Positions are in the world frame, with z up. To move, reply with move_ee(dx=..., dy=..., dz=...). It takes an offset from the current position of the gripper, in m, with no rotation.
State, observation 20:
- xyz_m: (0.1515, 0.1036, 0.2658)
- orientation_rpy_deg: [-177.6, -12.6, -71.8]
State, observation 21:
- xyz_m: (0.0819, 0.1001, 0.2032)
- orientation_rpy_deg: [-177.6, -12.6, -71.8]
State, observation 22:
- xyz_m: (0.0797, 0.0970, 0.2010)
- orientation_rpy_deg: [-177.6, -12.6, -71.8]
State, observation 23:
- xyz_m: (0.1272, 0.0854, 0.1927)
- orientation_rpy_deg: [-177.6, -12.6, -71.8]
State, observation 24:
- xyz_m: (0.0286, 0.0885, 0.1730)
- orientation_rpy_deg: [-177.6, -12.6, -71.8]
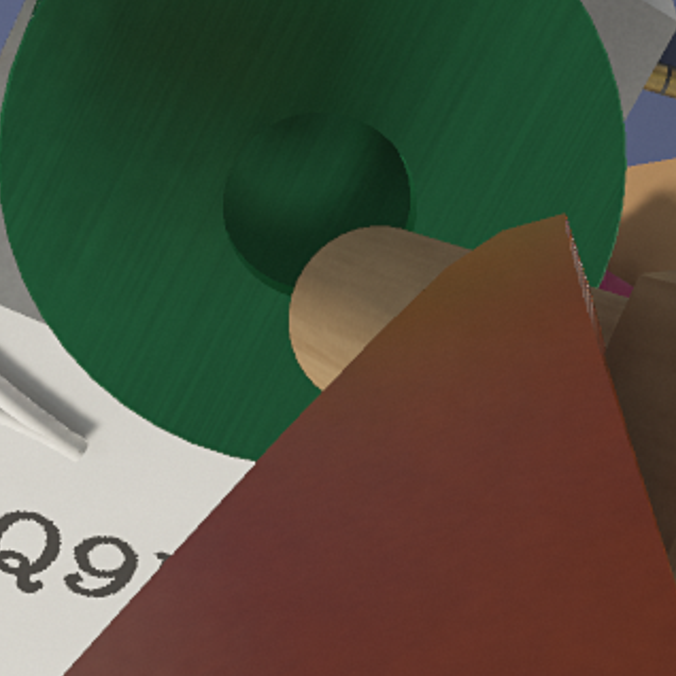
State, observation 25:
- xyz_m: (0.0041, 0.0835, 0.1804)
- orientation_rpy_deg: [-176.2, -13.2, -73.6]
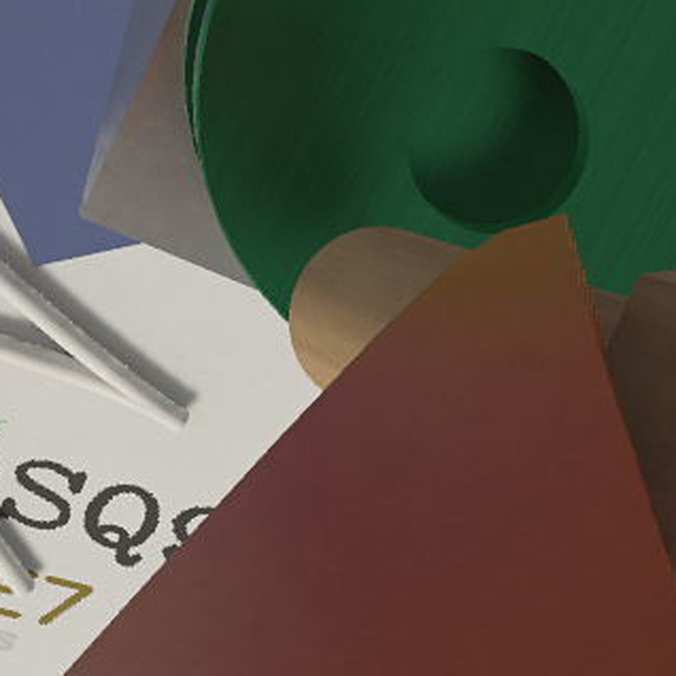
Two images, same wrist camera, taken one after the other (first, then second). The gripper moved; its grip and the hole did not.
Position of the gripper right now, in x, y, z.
(0.0041, 0.0835, 0.1804)

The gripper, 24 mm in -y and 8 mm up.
move_ee(dx=0.0000, dy=-0.0240, dz=0.0080)
